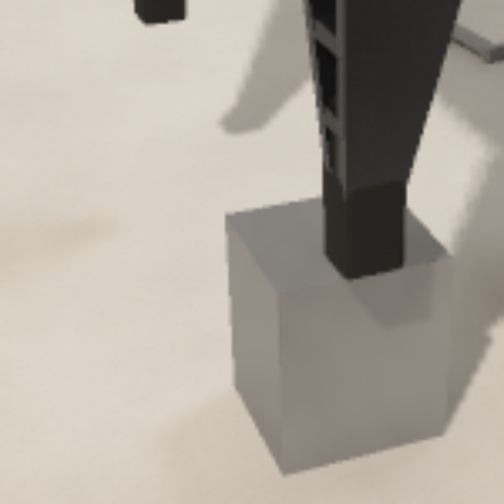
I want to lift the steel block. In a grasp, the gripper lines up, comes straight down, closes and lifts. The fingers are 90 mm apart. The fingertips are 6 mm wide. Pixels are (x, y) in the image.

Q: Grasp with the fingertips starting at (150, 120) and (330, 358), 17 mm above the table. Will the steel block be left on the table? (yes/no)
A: yes
